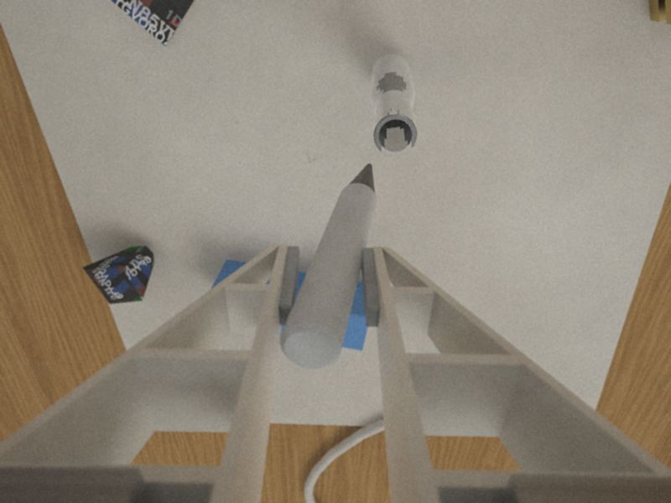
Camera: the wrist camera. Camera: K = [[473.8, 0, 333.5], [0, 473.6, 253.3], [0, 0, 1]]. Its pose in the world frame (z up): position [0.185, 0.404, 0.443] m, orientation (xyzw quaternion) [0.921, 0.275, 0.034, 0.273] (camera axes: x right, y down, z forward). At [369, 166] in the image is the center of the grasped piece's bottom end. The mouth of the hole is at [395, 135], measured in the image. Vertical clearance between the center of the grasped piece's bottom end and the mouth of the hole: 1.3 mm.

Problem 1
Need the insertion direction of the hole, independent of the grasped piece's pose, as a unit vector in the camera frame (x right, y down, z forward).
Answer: [0.09, -0.52, 0.85]

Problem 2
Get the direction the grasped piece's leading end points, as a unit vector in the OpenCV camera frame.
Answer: [0.18, -0.50, 0.85]

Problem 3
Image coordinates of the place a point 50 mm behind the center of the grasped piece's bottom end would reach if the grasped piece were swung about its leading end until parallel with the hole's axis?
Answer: [362, 260]

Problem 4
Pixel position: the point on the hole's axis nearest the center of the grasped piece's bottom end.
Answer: [395, 137]

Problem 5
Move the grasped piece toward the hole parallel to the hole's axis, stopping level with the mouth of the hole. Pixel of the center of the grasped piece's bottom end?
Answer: [369, 164]

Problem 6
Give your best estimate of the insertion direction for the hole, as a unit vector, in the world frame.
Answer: [0.00, 0.00, -1.00]

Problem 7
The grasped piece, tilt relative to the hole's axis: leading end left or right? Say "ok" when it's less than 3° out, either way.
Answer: Right

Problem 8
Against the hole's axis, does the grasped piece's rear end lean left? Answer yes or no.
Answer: Yes

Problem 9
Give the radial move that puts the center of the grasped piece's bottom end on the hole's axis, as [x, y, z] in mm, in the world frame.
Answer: [1.2, 10.8, 0.0]

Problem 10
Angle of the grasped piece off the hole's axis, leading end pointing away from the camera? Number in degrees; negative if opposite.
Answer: 1

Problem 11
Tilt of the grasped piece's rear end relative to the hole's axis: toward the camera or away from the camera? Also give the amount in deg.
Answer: Toward, 1°

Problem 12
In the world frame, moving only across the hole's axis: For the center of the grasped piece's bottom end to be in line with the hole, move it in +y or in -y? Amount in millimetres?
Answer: +y, 11 mm

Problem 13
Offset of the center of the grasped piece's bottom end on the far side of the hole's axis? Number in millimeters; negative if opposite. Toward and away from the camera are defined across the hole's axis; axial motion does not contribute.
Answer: 8

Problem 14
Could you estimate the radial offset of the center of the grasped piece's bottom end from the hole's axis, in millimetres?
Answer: 11 mm
